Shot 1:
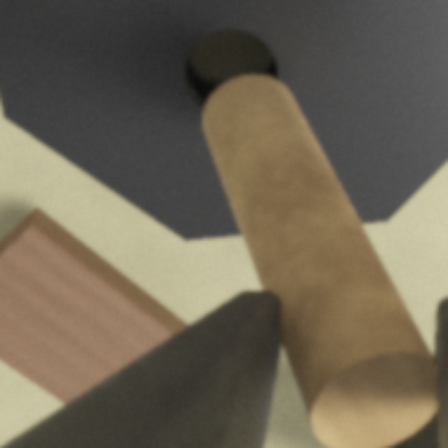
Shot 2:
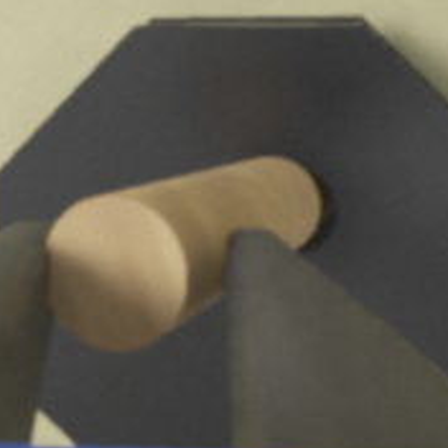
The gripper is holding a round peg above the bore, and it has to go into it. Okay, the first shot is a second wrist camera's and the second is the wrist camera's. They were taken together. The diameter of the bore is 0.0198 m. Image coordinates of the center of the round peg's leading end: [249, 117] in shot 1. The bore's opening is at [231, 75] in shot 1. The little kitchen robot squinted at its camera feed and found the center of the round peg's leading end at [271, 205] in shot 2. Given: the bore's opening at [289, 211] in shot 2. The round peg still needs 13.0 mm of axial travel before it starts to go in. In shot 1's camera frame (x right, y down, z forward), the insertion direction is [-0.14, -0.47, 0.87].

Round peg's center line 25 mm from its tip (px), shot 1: [280, 185]
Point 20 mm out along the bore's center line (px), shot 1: [233, 109]
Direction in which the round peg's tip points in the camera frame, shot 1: [-0.32, -0.57, 0.76]
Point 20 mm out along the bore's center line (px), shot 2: [284, 240]
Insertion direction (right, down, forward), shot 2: [0.19, -0.21, 0.96]
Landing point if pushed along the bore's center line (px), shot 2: [275, 188]
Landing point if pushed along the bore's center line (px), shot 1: [248, 95]
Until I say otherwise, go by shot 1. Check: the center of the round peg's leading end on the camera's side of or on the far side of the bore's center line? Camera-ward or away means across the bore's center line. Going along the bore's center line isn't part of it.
Far side
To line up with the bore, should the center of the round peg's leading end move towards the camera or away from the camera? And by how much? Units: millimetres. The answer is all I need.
4.7 mm towards
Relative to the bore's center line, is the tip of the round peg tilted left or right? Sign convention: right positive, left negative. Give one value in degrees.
-11
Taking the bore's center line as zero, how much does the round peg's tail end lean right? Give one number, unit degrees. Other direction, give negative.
11
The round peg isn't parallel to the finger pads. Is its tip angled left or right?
Left
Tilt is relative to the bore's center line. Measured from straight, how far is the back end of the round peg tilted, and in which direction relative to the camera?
9°, away from the camera
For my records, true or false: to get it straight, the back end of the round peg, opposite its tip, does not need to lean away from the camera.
True
